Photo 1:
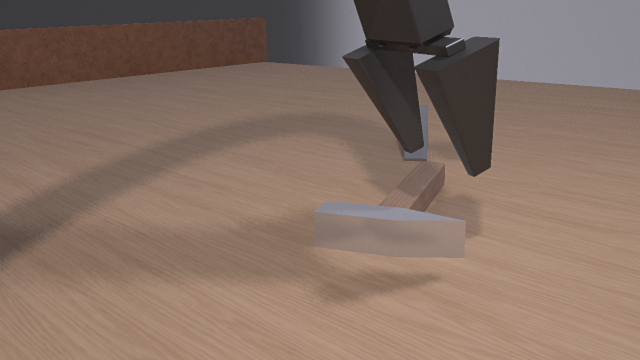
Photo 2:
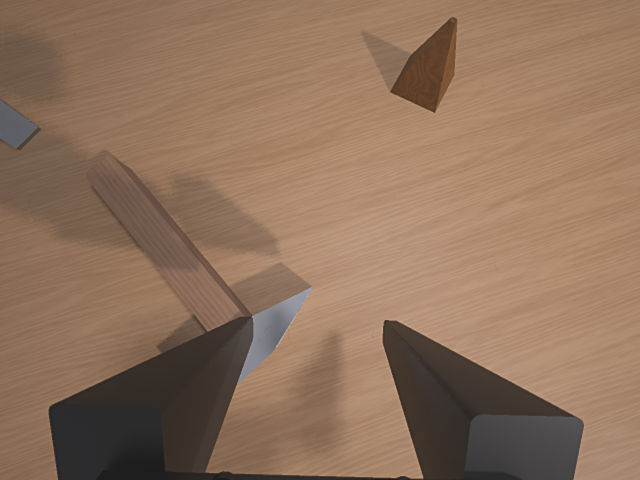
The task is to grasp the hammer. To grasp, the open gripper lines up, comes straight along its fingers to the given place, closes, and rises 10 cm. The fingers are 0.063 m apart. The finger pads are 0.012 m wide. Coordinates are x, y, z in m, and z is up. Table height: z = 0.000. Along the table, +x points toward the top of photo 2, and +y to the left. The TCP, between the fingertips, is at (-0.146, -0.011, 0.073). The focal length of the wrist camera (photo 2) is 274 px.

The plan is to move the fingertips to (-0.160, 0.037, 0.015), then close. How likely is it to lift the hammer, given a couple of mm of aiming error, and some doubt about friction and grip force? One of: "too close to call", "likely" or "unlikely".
too close to call
